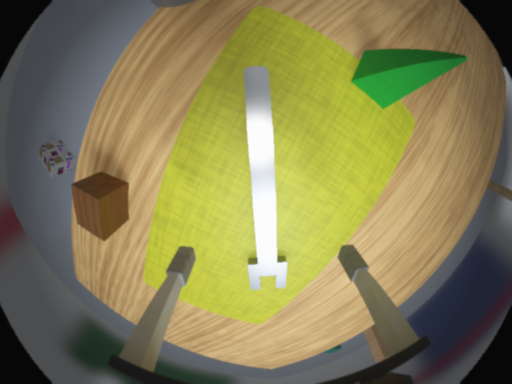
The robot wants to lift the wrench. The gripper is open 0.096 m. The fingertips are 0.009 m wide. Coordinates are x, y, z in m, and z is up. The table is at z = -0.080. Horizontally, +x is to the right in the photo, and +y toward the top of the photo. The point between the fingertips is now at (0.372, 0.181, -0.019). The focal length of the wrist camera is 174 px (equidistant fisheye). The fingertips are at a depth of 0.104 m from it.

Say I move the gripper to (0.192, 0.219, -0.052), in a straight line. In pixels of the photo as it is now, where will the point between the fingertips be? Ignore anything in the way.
(89, 186)

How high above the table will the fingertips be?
0.028 m

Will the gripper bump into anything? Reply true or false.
true

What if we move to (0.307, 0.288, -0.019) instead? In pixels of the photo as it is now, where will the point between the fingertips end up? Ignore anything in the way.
(149, 80)

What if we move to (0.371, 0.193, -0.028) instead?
(268, 234)

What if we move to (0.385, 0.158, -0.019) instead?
(285, 279)

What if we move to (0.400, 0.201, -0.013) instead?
(321, 233)

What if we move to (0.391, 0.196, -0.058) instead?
(289, 208)

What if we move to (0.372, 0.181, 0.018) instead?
(274, 305)

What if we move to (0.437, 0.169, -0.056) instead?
(336, 235)
